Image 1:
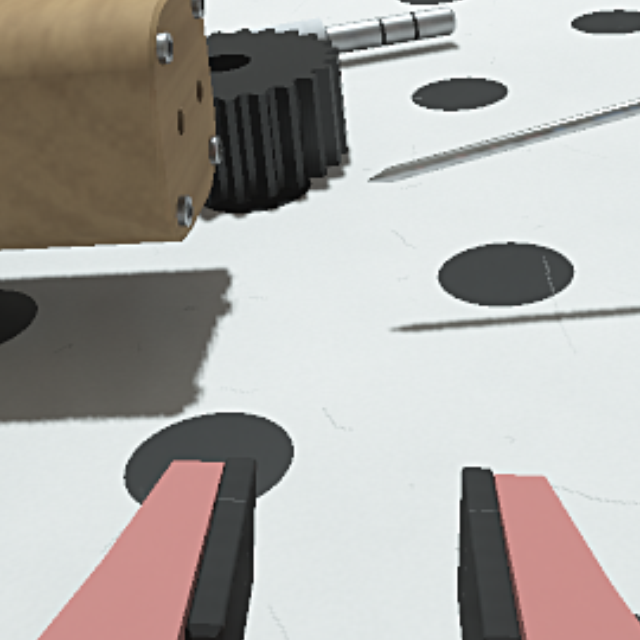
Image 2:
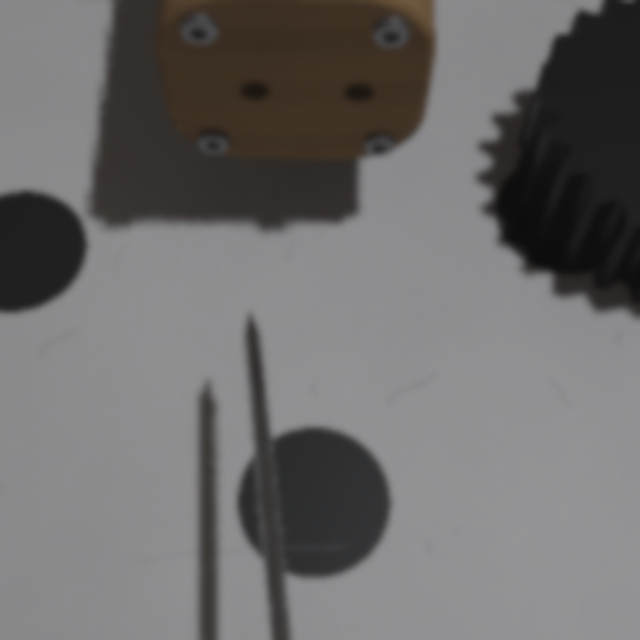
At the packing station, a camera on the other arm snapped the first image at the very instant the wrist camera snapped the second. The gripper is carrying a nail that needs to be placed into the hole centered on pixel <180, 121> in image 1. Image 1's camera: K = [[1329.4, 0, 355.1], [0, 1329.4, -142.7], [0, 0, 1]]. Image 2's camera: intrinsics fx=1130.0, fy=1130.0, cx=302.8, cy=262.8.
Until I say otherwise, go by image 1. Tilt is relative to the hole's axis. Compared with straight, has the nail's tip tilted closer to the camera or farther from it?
Closer to the camera.

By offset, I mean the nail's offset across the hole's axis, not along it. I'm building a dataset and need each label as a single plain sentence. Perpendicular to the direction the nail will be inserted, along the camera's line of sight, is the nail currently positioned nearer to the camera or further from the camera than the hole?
It is positioned further from the camera.

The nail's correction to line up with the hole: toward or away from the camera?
Toward

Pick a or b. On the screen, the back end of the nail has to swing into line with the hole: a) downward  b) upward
a

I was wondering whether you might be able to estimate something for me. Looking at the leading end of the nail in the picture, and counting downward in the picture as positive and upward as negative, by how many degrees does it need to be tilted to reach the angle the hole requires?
-11.8°
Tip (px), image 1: [367, 181]
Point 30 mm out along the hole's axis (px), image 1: [401, 108]
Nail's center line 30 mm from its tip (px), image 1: [583, 121]
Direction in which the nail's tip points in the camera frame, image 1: [-0.96, 0.27, 0.00]
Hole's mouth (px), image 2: [254, 90]
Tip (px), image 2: [249, 312]
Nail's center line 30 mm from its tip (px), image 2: [273, 555]
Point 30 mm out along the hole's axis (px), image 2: [242, 320]
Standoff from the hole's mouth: 24.5 mm
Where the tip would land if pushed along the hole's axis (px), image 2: [258, 136]
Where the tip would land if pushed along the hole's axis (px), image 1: [189, 190]

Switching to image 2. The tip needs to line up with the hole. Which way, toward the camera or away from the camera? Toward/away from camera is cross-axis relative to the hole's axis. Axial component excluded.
Toward

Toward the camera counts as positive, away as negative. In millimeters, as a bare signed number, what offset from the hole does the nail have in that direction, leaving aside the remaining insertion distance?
-9.9
